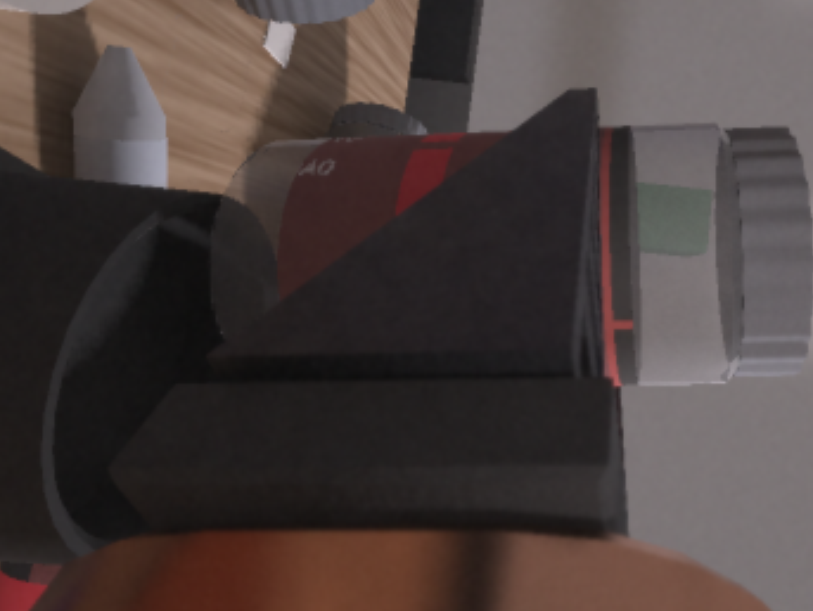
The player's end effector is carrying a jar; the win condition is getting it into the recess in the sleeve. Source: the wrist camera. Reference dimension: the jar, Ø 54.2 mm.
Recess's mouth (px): [195, 368]
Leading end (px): [289, 263]
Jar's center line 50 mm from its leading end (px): [511, 257]
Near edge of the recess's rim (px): [73, 376]
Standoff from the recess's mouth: 4.6 mm
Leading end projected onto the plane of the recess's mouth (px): [267, 261]
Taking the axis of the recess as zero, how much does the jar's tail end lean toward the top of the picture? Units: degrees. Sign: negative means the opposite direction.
6.3
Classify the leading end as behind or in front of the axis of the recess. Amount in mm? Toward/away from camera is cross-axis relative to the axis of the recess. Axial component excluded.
Behind, 19.0 mm
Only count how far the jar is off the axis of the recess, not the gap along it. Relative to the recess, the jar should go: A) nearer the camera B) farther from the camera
A
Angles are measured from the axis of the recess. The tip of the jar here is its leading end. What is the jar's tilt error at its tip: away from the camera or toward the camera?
The tip is off by 8.2° away from the camera.
